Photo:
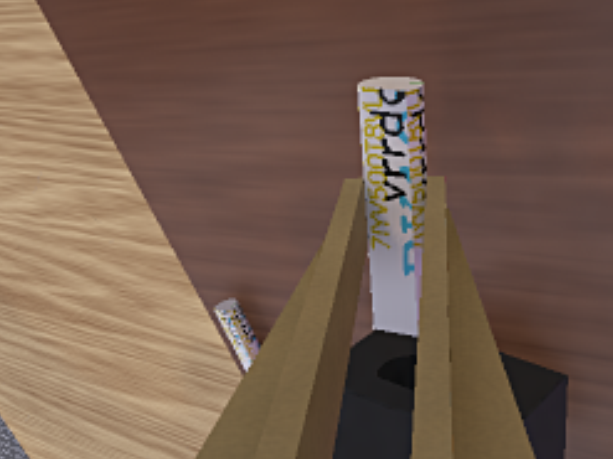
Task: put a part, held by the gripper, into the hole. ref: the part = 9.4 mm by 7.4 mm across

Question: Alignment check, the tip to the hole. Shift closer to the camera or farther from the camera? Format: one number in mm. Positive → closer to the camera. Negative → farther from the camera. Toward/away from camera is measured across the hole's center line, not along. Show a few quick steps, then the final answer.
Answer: Tip at [403, 325], hole at [409, 373]
Gap along the axis ≈ 8.1 mm
Pushed straight in, it lands at [405, 367]
Its miss has a component of 6.9 px farther from the camera
Scale that way ≈ 3.52 px/mm
Offset = 6.9 / 3.52 = 2.0 mm
Answer: 2.0

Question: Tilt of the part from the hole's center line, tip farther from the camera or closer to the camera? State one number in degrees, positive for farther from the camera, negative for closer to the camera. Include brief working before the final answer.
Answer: If it were straight, the part would be seen about 58° from end-on
It's seen about 62° from end-on
Its tail end leans 62 - 58 = 4° farther from the camera, so its tip points closer to the camera
Answer: -4
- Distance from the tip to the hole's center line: 2.0 mm
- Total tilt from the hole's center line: 5°
